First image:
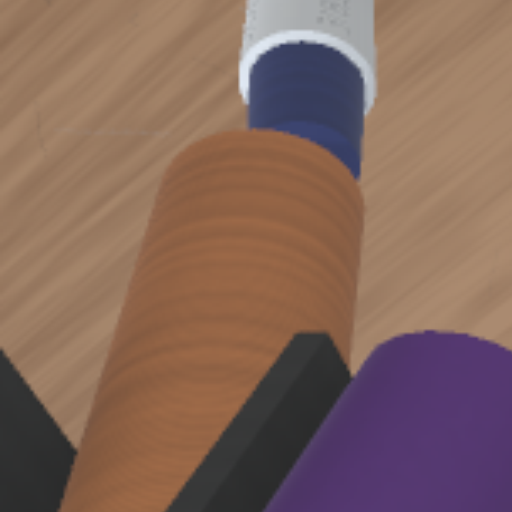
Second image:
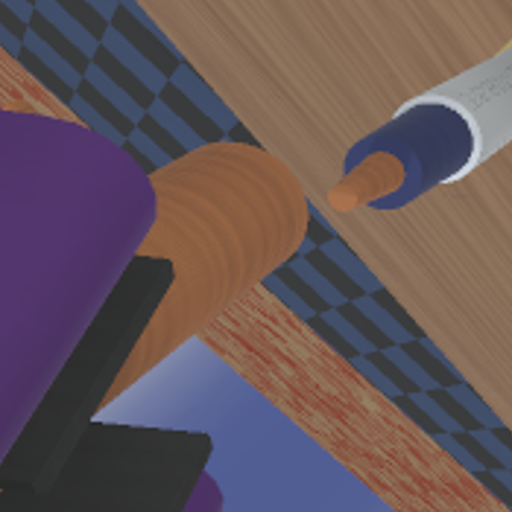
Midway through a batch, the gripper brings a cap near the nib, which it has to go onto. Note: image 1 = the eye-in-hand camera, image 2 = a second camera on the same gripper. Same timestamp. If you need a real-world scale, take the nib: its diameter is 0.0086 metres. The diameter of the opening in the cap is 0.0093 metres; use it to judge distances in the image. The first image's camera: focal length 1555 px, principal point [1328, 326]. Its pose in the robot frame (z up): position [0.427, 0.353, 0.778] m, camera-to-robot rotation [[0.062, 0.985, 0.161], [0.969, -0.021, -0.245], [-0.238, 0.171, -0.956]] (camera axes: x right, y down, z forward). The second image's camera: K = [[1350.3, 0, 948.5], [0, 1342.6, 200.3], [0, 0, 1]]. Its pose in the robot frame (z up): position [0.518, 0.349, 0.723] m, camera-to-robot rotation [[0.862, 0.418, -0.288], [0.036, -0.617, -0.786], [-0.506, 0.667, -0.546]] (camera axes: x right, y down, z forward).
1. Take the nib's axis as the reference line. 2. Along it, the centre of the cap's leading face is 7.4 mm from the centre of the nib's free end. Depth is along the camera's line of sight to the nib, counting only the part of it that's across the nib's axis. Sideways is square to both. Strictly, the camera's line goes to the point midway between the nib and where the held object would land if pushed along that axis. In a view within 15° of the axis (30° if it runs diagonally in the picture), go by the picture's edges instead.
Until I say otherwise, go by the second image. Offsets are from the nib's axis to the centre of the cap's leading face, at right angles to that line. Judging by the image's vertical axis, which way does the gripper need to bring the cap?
Down
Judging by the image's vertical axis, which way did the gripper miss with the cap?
Up
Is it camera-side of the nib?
No.
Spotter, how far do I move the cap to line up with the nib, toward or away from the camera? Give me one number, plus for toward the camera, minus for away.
+4.5 mm
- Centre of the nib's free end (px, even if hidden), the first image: [301, 226]
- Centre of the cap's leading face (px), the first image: [265, 203]
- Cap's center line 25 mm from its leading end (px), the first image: [223, 412]
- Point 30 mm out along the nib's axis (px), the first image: [289, 455]
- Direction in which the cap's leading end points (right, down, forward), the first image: [-0.41, -0.54, 0.74]
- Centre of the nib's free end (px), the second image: [342, 198]
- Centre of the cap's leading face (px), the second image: [238, 206]
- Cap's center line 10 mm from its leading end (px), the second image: [181, 245]
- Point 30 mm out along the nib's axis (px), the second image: [176, 303]
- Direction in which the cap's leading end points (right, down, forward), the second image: [-0.04, -0.30, 0.95]
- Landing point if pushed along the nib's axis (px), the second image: [276, 186]
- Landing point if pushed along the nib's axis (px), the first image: [269, 157]
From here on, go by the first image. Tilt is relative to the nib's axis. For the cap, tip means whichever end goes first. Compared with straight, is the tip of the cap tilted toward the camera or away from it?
The tip is tilted 2° toward the camera.
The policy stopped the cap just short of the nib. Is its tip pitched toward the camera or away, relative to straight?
Its tip is pitched toward the camera.
